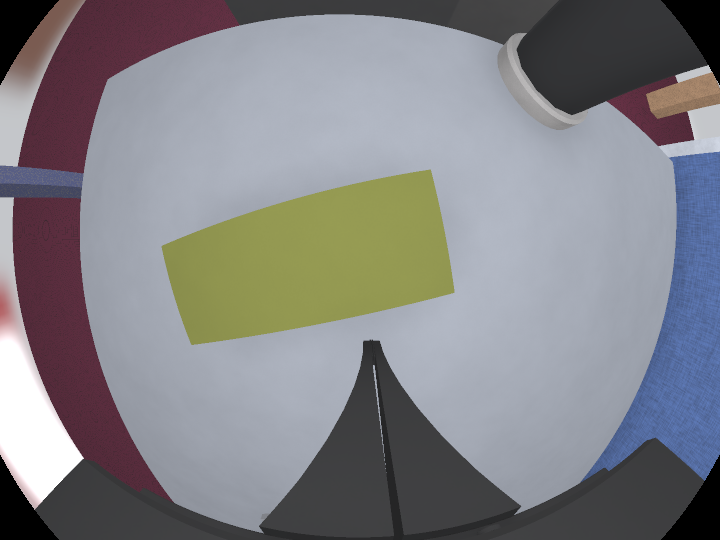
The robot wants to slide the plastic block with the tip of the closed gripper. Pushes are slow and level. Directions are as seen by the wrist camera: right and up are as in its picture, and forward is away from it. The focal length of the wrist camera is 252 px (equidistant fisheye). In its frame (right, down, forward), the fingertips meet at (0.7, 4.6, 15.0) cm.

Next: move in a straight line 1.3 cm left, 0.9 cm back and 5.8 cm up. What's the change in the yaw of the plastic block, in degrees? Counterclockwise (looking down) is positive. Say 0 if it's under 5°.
22

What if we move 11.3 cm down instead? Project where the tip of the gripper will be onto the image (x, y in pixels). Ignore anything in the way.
(368, 474)

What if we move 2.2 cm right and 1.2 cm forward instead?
(403, 338)
